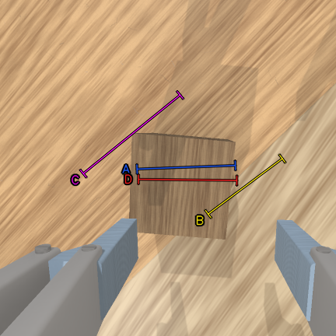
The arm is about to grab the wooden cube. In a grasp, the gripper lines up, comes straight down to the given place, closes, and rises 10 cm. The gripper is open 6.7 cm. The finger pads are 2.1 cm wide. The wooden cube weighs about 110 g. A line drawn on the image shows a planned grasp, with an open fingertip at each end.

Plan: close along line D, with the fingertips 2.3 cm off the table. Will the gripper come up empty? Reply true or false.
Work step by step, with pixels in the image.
Open fingertips: (138, 179) and (236, 180)
Way in: clear.
The fingers overlap it by 3.3 cm from their tips.
Width at the pads: 5.7 cm
Once gripped, the pads press on it head-on.
Weight: about 110 g
Center of mass: (184, 179), 0.1 cm horizontally from the middle of where it's gripped
The pads can hold that.
Answer: false
